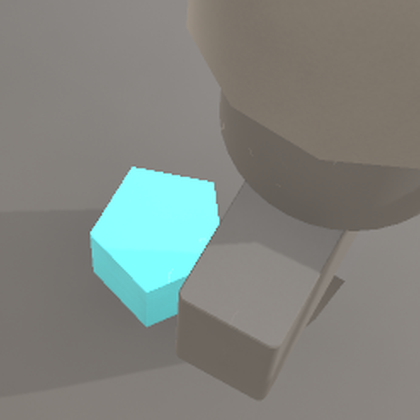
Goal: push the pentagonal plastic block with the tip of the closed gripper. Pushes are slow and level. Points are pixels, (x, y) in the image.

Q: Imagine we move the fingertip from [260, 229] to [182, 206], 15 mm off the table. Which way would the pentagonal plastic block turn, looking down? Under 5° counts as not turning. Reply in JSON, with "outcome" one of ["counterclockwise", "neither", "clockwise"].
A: {"outcome": "counterclockwise"}
